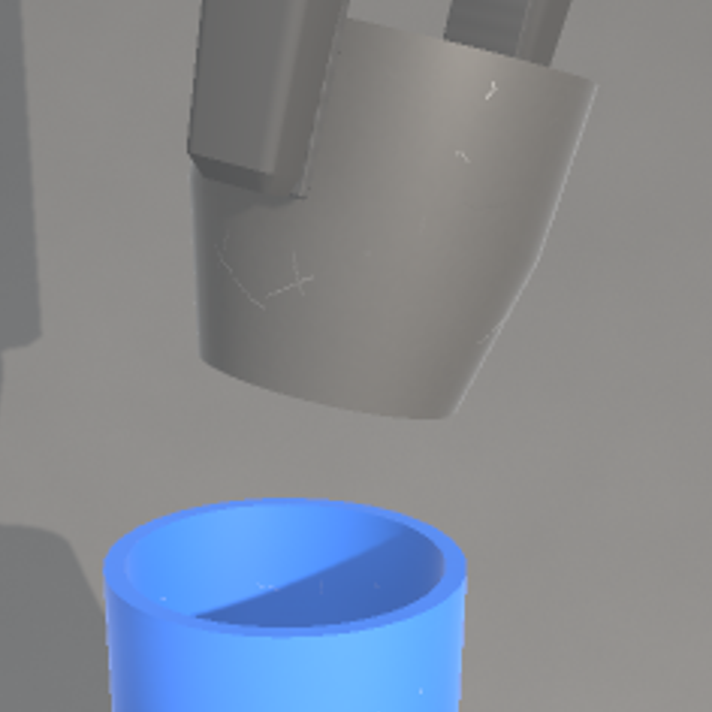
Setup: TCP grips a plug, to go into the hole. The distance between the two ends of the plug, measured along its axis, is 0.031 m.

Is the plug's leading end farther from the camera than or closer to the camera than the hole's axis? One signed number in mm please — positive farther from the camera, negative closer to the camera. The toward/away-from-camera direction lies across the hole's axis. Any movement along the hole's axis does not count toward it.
-3
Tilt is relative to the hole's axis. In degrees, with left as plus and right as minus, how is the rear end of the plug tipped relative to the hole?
-12.4°
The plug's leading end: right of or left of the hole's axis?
right
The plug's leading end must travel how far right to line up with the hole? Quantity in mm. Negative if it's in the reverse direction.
-4
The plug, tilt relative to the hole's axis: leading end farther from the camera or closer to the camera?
closer
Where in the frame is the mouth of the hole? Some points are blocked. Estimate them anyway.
(285, 560)
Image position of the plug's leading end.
(327, 380)
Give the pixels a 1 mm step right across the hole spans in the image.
9.6
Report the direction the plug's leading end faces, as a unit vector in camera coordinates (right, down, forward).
[-0.21, 0.90, 0.38]
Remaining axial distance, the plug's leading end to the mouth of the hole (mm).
20 mm
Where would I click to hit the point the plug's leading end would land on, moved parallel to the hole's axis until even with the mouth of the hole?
(325, 572)
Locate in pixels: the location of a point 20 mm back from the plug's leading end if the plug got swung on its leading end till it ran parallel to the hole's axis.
(329, 161)
